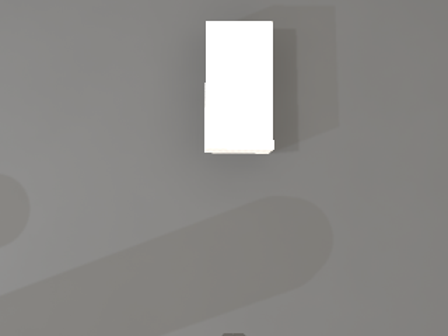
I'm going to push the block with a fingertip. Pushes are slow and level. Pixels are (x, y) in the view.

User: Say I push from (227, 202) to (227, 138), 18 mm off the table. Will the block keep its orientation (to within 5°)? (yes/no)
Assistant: yes
